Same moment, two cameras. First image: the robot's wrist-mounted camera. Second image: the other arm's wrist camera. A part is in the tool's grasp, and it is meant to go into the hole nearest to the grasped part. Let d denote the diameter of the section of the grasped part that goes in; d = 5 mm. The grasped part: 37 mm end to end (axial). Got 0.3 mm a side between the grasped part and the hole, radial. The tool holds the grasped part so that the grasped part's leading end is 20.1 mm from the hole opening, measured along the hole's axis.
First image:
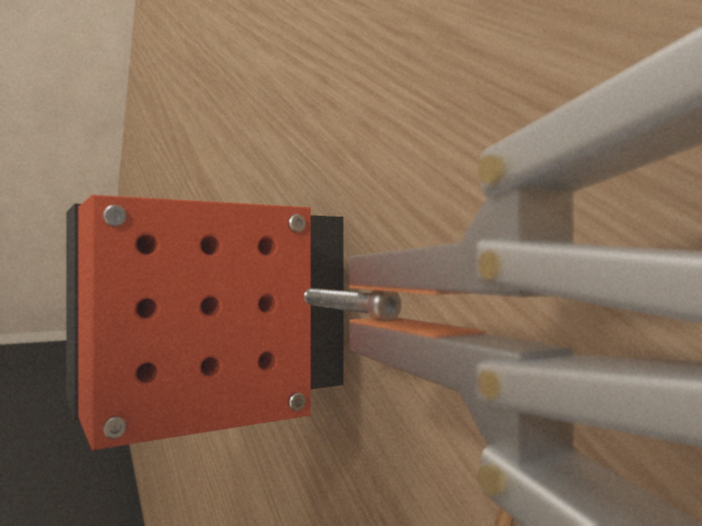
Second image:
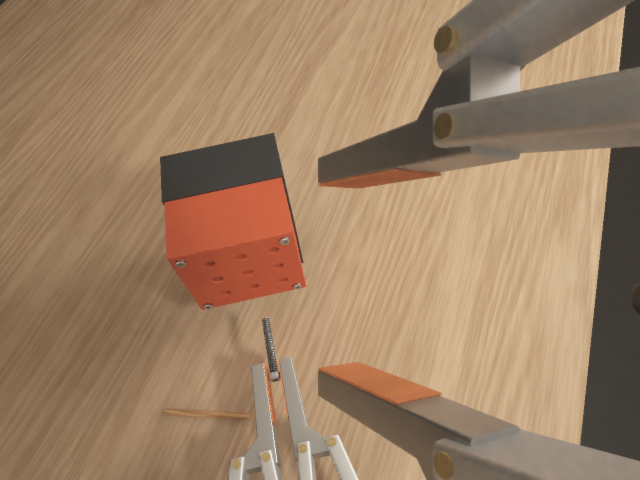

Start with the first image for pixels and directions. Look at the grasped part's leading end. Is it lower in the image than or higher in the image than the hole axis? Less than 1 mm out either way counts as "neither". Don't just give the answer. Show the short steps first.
Tip at (311,296), hole at (267,303)
Gap along the axis ≈ 20.1 mm
Pushed straight in, it lands at (282,293)
Its miss has a component of 12.5 px up in the image
Scale that way ≈ 3.22 px/mm
Offset = 12.5 / 3.22 = 3.9 mm
Final answer: higher
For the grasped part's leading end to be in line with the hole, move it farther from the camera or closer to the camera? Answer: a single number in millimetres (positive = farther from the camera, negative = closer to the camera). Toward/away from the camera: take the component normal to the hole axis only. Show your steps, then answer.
The first image: tip at (311,296), hole at (267,303)
The second image: tip at (265,318), hole at (254,287)
Let g be the gap along the axis, d the offset away from the first image's camera, and s the offset downward in the first image
s ≈ -3.9 mm
In the first image it looks 11.7 mm out along the axis: 0.39 g + 0.92 d + 0.03 s = 11.7
In the second image it looks 19.7 mm out along the axis: 0.88 g + 0.48 d - 0.02 s = 19.7
Solving: g = 19.9 mm, d = 4.4 mm
Final answer: -4.4
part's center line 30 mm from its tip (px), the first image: (371,303)
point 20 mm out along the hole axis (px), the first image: (295,308)
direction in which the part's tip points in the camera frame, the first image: [-0.53, 0.00, 0.85]
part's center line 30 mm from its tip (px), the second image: (273,367)
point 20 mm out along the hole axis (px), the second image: (258,316)
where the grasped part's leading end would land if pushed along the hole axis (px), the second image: (261,289)
